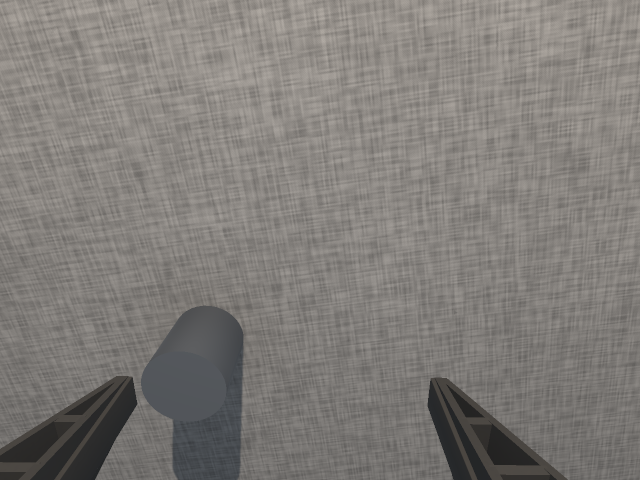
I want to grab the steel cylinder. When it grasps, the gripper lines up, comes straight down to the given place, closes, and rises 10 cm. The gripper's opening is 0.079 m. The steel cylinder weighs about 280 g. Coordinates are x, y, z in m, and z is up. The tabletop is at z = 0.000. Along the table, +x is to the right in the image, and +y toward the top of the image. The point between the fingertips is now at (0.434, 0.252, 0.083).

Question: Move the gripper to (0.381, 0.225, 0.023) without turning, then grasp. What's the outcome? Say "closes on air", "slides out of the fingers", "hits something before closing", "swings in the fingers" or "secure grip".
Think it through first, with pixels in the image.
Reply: Open fingertips: (87, 345) and (267, 346)
Their height above the table: 0.023 m
Way in: clear.
The fingers overlap it by 0.014 m from their tips.
Width at the pads: 0.032 m
Once gripped, the pads press on it about 10° from head-on.
Weight: about 280 g
Center of mass: (197, 359), 0.010 m horizontally from the middle of where it's gripped
The pads can hold that.
Answer: secure grip

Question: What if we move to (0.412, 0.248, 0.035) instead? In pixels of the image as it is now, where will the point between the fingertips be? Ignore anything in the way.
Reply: (238, 314)

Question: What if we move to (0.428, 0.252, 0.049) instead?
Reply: (276, 324)
